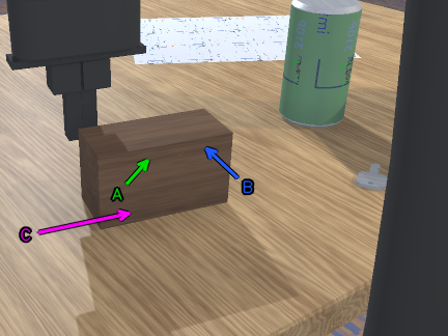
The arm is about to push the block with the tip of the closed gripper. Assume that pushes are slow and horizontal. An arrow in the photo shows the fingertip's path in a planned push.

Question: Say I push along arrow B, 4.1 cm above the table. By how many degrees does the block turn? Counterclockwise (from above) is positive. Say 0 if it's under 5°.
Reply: 22
